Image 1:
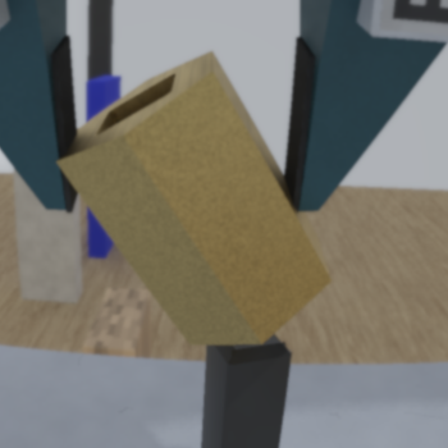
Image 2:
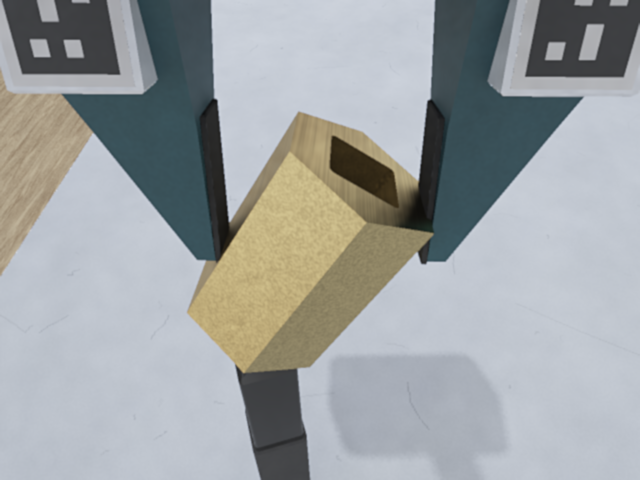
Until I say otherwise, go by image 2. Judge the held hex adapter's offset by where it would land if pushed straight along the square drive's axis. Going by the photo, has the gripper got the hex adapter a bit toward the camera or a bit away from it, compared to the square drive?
A bit away from the camera, 1.8 mm.

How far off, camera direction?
1.8 mm too far from the camera.

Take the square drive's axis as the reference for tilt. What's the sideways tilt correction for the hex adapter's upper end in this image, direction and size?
Left, 33°

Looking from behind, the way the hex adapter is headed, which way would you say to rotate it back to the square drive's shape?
Counterclockwise.
